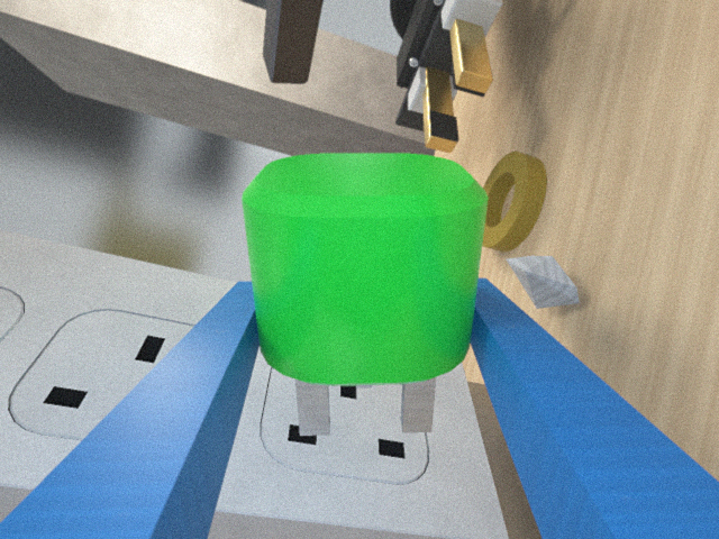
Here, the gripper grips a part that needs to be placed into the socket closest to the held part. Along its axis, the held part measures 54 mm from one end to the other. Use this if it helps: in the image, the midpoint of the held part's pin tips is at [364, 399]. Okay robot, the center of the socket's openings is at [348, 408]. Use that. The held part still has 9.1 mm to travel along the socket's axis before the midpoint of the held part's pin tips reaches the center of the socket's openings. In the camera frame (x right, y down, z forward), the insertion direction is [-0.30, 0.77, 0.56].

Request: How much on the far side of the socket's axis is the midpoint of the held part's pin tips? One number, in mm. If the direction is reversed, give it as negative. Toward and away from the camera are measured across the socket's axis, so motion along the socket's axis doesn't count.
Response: -2.9
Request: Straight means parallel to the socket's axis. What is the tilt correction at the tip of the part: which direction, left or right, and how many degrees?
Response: Left, 19.6°
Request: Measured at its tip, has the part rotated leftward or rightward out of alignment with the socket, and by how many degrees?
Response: Rightward, 19.6°
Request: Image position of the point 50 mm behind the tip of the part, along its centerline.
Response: [364, 193]
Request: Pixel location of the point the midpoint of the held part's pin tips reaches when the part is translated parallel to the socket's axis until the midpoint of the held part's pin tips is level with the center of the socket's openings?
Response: [353, 421]
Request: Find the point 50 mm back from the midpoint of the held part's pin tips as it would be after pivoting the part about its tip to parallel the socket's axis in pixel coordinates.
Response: [449, 223]
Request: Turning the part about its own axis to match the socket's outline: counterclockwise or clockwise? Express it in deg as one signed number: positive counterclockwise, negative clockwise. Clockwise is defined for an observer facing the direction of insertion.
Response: 1.2
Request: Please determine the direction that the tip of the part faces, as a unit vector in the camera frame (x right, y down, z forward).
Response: [0.00, 0.90, 0.43]
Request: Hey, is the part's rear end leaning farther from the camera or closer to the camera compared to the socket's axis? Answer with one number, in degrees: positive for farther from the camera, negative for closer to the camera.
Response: 4.1
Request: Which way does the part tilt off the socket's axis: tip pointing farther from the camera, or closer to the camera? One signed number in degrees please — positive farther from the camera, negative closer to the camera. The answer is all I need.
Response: -4.1
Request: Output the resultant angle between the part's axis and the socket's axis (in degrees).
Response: 20.0°
